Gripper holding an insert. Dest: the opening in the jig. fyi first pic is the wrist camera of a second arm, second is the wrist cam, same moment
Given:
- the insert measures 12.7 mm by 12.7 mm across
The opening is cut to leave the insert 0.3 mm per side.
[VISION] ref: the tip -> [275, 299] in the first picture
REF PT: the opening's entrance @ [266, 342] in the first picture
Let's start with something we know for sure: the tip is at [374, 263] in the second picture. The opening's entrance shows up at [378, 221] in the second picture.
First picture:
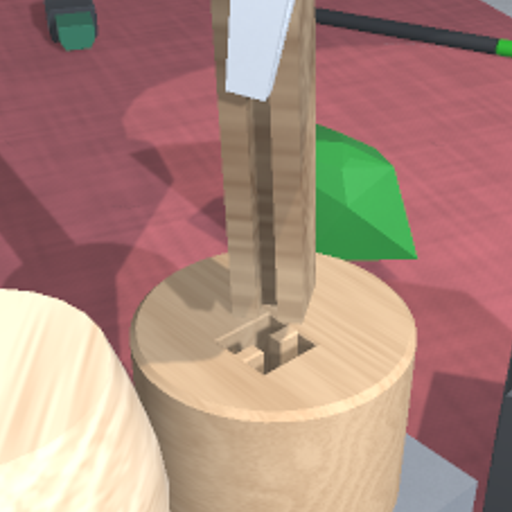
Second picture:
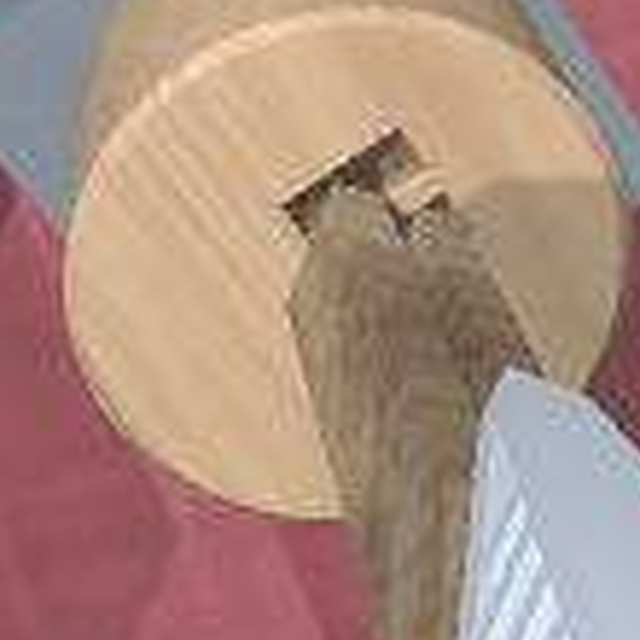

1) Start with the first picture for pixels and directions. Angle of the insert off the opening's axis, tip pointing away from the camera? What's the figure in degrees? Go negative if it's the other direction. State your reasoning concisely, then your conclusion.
If it were straight, the insert would be seen about 55° from end-on
It's seen about 53° from end-on
Its rear end leans 55 - 53 = 2° toward the camera, so its tip points away from the camera
Answer: 2
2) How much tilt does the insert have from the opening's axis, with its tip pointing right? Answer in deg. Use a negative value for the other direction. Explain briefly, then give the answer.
Tip at [275, 299]
30 mm back along its center line: [269, 152]
If it were straight, that would be at [276, 149]
The difference has a component of 6.8 px left
At about 6.12 px/mm, that's 6.8 / 6.12 = 1.1 mm
Its rear end leans asin(1.1 / 30) = 2° that way, so its tip points right
Answer: 2
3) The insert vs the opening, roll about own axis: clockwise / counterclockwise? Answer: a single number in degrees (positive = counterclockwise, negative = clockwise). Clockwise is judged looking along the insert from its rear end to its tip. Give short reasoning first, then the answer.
Across its tip, its midline runs from [241, 295] to [309, 302]
Matched to the opening, that would run from [252, 284] to [299, 314]
So it's rolled about 35° counterclockwise
Answer: 35
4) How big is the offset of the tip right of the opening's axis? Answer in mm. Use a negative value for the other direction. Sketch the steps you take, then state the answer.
Tip at [275, 299], opening at [266, 342]
Gap along the axis ≈ 9.9 mm
Pushed straight in, it lands at [274, 342]
Its miss has a component of 8.0 px right
Scale that way ≈ 5.31 px/mm
Offset = 8.0 / 5.31 = 1.5 mm
Answer: 1.5
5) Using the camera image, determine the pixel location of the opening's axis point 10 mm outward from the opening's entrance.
[266, 298]
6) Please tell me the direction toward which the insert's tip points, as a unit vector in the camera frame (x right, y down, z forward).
[0.06, 0.76, 0.64]
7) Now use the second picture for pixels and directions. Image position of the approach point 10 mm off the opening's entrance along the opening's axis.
[391, 265]
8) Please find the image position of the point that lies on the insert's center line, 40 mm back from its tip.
[462, 483]
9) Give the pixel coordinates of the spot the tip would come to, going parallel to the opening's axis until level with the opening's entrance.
[363, 219]
